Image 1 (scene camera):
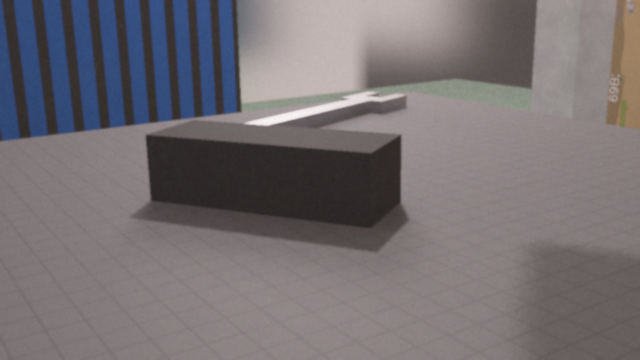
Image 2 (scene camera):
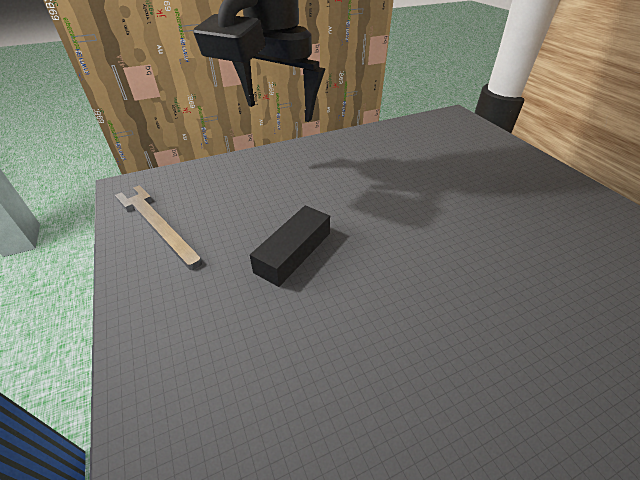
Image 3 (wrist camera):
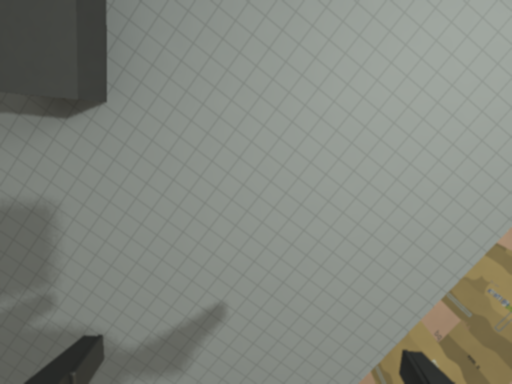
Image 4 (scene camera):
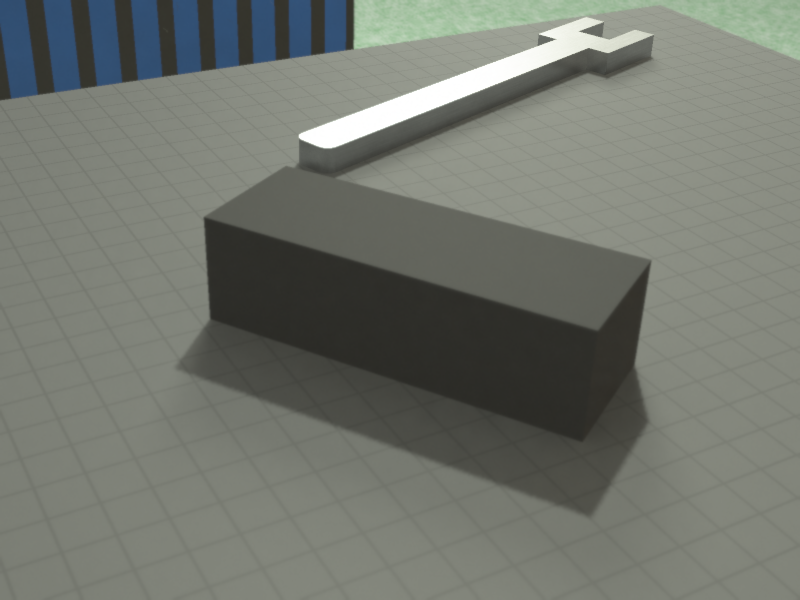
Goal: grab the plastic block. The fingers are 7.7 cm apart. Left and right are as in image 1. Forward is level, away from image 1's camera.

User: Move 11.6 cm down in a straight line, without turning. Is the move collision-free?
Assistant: No
